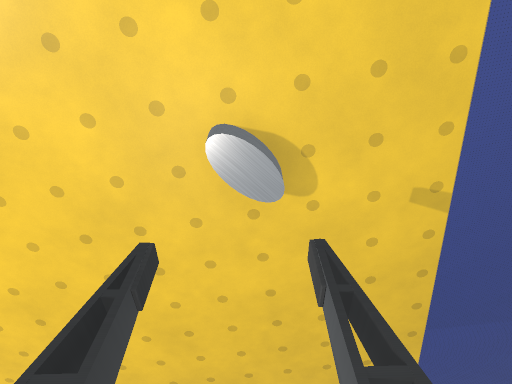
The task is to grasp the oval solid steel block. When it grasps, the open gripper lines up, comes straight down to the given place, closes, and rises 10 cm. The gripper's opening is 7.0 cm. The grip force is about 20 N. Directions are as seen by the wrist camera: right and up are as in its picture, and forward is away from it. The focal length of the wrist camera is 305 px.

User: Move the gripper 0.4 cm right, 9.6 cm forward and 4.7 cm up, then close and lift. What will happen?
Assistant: It's held firmly, and lifts cleanly.
